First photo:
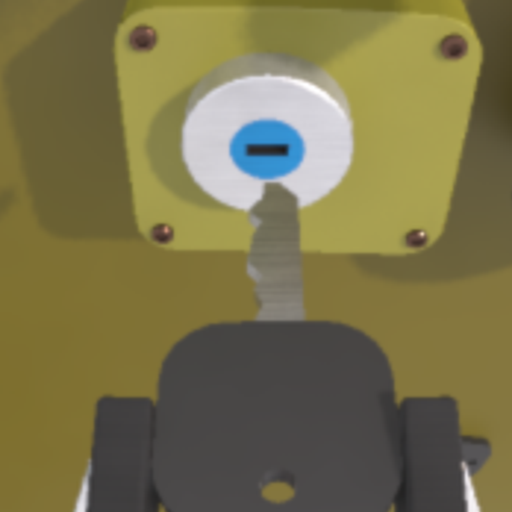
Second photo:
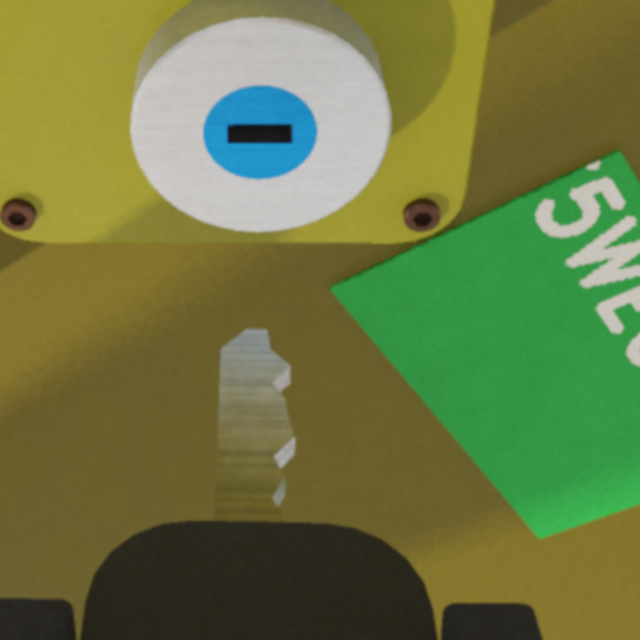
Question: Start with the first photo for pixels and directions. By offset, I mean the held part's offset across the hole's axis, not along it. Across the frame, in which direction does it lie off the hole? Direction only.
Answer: right
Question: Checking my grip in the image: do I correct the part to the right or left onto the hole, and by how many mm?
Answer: Left, 0.8 mm
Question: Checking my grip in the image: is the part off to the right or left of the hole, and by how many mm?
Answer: Right, 0.8 mm
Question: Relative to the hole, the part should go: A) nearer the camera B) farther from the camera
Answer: B
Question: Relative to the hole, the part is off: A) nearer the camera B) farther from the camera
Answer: A
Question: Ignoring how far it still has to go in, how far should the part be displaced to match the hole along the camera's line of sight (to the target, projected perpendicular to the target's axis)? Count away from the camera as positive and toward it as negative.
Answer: +10.2 mm
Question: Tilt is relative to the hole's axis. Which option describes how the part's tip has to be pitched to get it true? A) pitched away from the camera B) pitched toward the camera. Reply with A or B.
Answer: A
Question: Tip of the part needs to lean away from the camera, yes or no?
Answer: Yes
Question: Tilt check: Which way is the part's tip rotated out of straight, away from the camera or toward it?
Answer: The tip is rotated 4° toward the camera.
